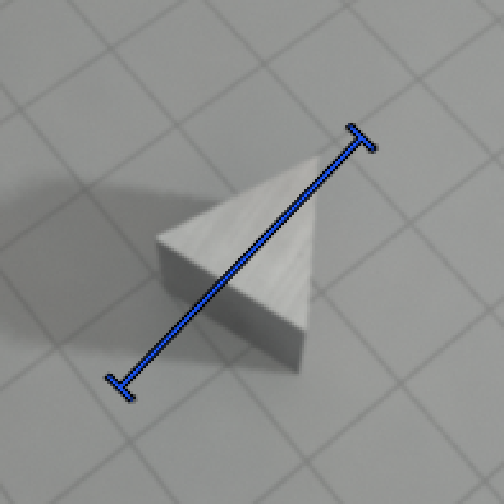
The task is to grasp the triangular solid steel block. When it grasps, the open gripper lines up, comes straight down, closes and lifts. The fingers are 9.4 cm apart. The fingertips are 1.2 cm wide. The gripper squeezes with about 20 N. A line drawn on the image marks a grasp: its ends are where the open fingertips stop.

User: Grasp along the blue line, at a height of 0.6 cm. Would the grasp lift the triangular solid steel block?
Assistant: Yes.
